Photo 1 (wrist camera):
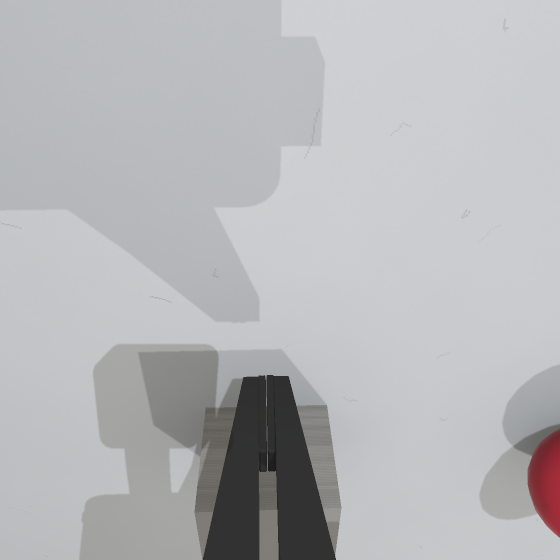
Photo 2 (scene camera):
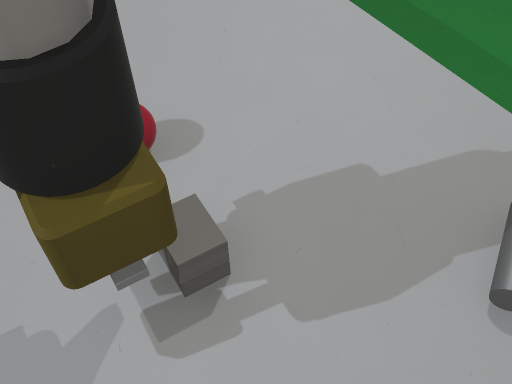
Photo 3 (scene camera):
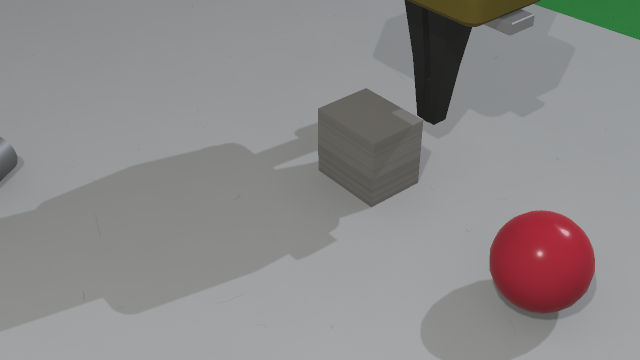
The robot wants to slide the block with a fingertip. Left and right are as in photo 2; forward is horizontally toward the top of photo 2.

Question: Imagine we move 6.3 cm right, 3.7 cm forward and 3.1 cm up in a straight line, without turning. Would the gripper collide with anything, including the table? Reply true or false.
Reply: true
